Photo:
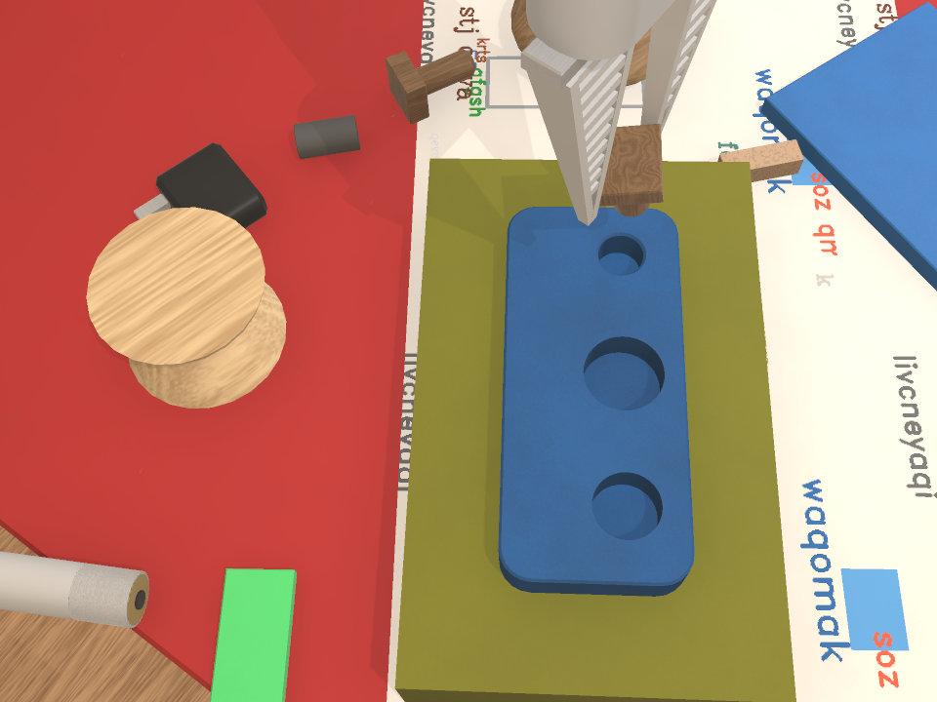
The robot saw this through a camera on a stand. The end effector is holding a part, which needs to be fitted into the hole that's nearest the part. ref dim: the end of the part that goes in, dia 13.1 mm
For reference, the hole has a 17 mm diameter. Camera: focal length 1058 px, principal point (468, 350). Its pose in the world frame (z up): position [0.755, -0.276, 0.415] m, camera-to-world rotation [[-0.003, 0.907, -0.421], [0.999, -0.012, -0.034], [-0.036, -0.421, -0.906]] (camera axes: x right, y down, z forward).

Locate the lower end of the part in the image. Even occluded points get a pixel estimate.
(632, 200)

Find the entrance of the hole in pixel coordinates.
(621, 253)

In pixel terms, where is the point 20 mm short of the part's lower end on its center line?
(628, 180)

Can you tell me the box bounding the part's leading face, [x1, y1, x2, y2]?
[618, 188, 645, 213]

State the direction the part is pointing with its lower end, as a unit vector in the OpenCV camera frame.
[0.21, 0.20, 0.96]

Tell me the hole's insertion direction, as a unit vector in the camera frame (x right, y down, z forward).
[0.04, 0.42, 0.91]

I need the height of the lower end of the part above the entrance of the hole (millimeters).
33.8

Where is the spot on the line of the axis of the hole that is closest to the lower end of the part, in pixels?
(630, 204)

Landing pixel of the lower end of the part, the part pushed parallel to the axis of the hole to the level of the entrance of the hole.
(622, 250)

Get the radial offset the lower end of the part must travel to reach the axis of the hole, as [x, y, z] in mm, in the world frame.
[1.6, -0.7, 0.0]

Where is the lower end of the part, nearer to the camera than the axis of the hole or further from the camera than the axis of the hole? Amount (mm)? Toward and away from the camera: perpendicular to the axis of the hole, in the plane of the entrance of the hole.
1.7 mm further

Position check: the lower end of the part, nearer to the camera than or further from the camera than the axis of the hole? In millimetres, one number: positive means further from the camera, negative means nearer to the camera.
1.7

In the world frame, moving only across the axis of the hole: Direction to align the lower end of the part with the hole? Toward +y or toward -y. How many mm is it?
0.7 mm -y

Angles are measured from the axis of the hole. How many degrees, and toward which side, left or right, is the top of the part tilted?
7.3 degrees, left

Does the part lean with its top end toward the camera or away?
toward

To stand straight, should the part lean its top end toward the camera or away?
away
